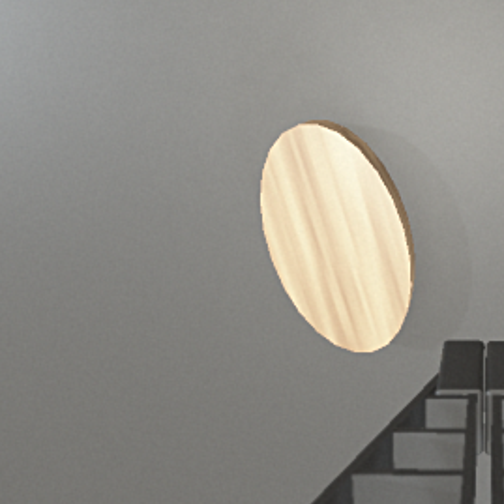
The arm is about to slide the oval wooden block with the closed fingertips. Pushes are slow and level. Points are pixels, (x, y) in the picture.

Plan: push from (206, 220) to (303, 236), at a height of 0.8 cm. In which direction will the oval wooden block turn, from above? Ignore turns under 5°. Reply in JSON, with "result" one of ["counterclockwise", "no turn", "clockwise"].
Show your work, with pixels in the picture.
In the picture, it goes mostly right.
The center of mass is at (341, 238).
The push's line passes through the center of mass.
Pushing right, through the center of mass, slides it with almost no turn.
Answer: {"result": "no turn"}
